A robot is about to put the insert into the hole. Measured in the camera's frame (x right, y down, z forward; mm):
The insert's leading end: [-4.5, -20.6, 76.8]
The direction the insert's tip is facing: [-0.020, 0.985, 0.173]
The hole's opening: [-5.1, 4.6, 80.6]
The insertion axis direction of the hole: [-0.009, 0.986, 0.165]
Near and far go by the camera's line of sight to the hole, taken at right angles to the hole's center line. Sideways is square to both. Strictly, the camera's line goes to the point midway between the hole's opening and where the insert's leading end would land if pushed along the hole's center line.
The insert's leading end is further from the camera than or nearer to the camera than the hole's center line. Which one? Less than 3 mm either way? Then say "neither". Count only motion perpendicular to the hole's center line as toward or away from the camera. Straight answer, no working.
neither
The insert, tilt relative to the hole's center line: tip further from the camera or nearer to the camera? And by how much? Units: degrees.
1° further
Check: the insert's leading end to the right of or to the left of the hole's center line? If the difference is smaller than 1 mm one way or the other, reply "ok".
ok
